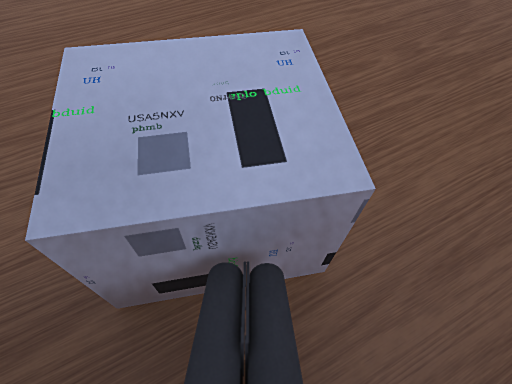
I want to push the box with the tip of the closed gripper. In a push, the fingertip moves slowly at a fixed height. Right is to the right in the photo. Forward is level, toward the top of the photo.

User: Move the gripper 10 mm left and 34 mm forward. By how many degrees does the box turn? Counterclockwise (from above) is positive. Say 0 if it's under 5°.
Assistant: 0

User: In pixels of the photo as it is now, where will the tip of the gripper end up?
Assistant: (224, 209)

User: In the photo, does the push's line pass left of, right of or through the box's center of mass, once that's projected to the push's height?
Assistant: Through it
